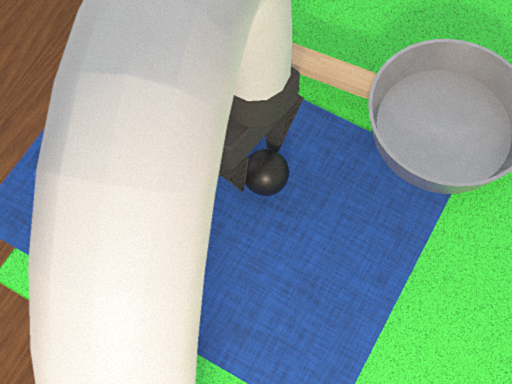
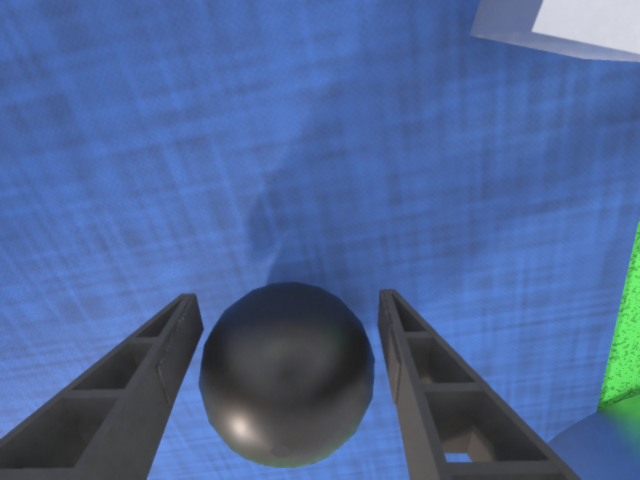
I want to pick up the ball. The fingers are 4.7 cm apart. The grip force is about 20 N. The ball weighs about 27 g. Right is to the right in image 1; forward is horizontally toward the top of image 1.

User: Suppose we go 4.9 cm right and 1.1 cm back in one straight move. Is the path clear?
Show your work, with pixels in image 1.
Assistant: Path of the gripper's tip: [255, 168] to [307, 178]
Height above the table: 1.4 cm to 1.4 cm
After 0.3 cm, a finger hits the ball at [247, 185].
Answer: No
